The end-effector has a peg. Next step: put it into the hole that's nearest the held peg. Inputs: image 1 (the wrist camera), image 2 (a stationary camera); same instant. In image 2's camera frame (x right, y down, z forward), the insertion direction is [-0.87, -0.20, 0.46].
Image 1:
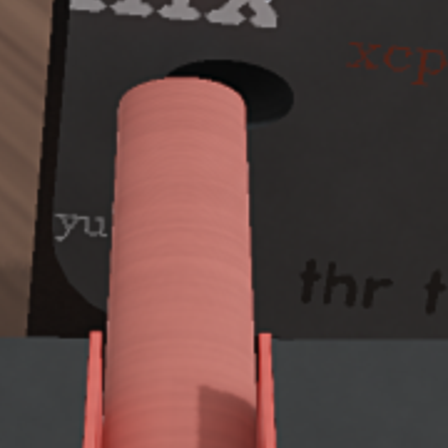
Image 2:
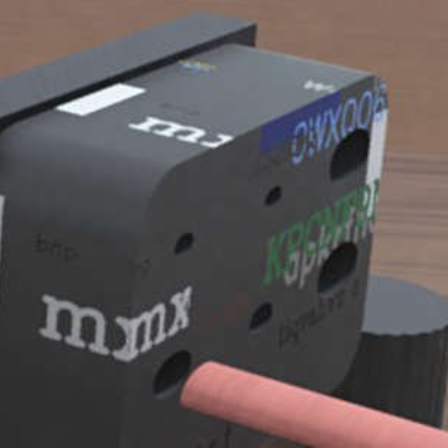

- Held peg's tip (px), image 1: (181, 107)
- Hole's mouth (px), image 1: (226, 95)
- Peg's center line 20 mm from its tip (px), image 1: (181, 232)
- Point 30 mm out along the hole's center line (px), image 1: (231, 283)
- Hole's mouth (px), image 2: (172, 374)
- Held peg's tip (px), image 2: (198, 384)
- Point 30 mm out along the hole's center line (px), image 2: (368, 433)
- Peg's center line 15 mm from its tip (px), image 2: (297, 414)
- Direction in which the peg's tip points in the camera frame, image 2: [-0.87, -0.20, 0.46]
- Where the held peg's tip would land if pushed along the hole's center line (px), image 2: (159, 372)
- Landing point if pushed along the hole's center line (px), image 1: (182, 73)
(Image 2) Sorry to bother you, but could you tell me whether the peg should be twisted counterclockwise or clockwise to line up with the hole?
Clockwise
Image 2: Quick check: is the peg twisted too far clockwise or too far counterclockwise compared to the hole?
counterclockwise
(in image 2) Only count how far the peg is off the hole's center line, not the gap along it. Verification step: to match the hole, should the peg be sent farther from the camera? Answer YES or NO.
YES
